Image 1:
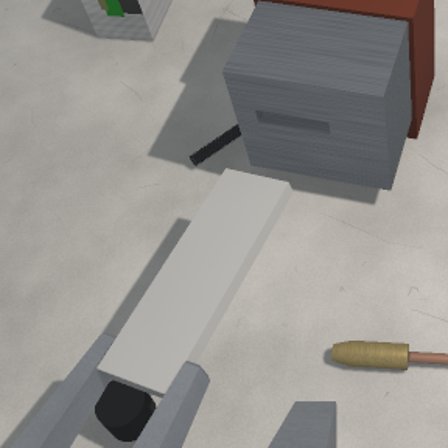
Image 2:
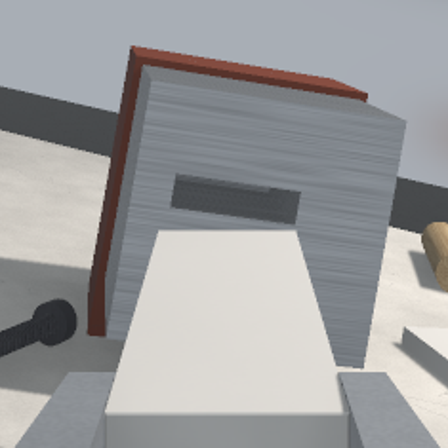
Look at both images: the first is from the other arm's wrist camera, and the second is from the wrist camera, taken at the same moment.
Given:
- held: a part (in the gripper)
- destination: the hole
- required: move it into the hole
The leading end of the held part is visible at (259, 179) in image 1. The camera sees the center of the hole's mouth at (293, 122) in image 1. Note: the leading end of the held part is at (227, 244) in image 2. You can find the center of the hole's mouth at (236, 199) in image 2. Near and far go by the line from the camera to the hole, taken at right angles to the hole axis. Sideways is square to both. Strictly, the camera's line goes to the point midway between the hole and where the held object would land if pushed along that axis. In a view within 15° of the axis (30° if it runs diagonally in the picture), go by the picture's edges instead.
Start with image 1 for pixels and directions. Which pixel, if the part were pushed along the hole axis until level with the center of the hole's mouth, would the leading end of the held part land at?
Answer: (281, 126)
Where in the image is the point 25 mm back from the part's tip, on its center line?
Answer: (227, 233)
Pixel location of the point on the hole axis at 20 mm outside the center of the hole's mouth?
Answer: (276, 162)
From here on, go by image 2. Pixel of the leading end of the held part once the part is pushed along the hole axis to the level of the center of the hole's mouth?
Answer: (211, 212)
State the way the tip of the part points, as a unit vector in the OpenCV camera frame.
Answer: [0.00, 0.00, 1.00]
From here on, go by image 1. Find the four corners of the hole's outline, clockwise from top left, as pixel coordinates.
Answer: (255, 110), (328, 122), (330, 135), (258, 122)
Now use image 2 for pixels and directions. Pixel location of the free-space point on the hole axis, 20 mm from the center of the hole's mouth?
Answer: (250, 221)
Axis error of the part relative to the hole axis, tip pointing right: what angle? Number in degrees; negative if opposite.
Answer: +7
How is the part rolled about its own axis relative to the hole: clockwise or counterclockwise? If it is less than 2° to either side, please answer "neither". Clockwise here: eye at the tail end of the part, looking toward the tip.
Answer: Counterclockwise
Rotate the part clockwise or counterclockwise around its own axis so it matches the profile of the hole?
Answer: Clockwise
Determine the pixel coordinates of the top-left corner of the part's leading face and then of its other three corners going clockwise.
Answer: (158, 230), (295, 230), (295, 259), (158, 259)
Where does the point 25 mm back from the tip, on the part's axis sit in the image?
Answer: (227, 281)
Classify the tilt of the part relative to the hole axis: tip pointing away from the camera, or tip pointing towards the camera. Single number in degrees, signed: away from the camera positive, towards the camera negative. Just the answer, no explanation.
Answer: +5
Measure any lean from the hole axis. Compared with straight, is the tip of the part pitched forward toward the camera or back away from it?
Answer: The tip is pitched back away from the camera.
